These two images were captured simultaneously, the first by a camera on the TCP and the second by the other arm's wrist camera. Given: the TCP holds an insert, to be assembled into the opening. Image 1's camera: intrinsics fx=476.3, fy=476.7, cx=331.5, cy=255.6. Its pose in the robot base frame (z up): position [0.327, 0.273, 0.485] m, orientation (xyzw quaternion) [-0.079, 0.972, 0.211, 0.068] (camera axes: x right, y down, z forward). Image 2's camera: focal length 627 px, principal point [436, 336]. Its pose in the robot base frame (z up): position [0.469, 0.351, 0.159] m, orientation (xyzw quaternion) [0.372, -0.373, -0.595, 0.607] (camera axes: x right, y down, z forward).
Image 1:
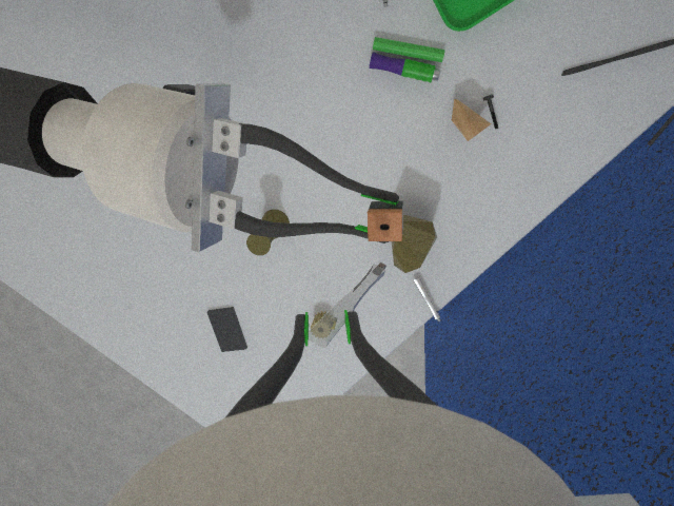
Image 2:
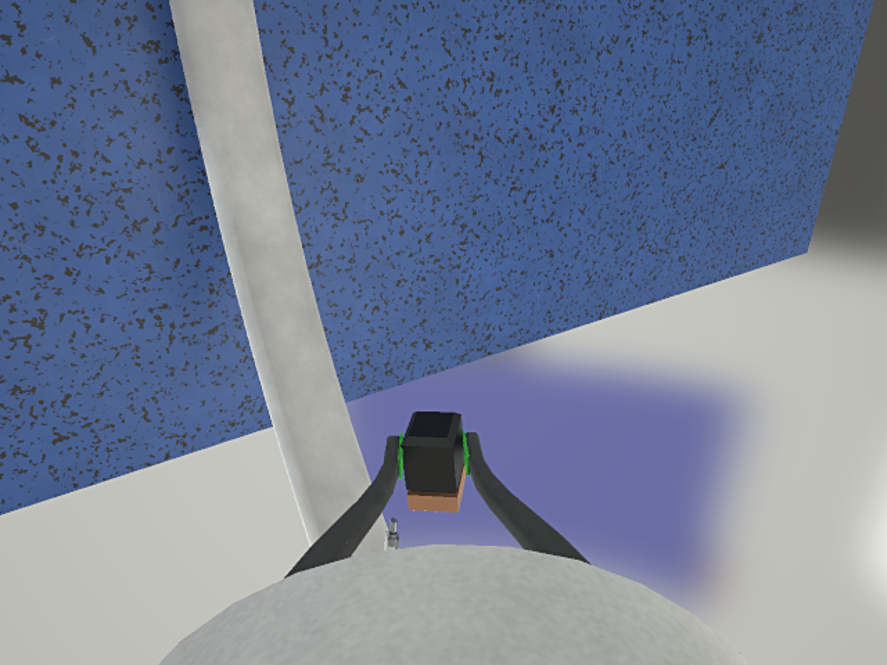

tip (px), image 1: [382, 265]
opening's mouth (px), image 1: [384, 227]
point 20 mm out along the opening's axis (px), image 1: [381, 240]
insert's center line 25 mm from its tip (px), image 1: [358, 292]
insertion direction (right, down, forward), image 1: [0.16, -0.34, 0.93]
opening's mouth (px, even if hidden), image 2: [438, 493]
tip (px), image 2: [393, 520]
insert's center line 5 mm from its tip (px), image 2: [392, 535]
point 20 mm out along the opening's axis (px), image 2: [443, 545]
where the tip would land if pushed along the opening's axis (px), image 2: [389, 491]
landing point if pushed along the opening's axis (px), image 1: [384, 256]
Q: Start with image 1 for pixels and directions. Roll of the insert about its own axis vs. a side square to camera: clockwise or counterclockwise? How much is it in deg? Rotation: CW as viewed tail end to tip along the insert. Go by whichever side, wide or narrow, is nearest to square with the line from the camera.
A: Unclear from this view: somewhere between 9 degrees counterclockwise and 42 degrees counterclockwise. I'd look again from closer, or from another side.
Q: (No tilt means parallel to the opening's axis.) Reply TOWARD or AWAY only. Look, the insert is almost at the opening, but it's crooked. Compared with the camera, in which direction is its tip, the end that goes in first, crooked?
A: TOWARD
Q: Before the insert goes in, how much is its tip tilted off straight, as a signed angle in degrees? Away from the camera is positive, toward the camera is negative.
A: -11°
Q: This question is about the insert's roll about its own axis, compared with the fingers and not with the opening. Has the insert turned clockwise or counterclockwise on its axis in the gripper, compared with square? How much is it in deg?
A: Hard to tell from this view: somewhere between 39 degrees clockwise and 7 degrees clockwise. A closer look or another angle would help.
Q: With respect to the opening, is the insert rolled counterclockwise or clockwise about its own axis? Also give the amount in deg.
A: Hard to tell from this view: somewhere between 29 degrees clockwise and 3 degrees counterclockwise. I'd look again from closer, or from another side.
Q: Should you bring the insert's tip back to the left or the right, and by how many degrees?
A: The left, 18°
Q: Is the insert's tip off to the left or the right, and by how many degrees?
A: The right, 18°
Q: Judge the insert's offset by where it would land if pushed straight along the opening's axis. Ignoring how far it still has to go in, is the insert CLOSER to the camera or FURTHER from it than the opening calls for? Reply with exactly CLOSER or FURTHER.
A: FURTHER
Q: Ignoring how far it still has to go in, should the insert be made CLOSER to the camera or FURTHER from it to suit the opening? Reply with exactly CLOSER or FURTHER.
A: CLOSER
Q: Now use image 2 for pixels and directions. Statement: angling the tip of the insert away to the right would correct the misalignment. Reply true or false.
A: false
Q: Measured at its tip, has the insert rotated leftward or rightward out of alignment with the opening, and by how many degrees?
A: Rightward, 12°
